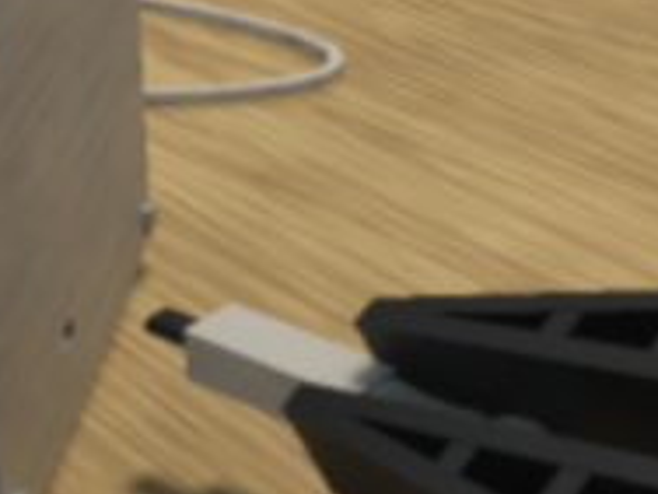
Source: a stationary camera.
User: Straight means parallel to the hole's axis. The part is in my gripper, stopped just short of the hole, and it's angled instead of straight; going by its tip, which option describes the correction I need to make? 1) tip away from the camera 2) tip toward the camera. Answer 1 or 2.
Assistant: 2

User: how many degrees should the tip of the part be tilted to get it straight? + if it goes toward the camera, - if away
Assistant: +28°

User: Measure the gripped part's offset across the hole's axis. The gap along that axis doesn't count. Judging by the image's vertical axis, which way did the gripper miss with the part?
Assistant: Up

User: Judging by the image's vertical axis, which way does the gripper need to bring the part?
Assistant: Down

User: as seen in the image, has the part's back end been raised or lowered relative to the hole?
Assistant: it's been lowered.

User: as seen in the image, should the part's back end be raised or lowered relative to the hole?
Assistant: it should be raised.

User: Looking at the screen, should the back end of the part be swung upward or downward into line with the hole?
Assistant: upward
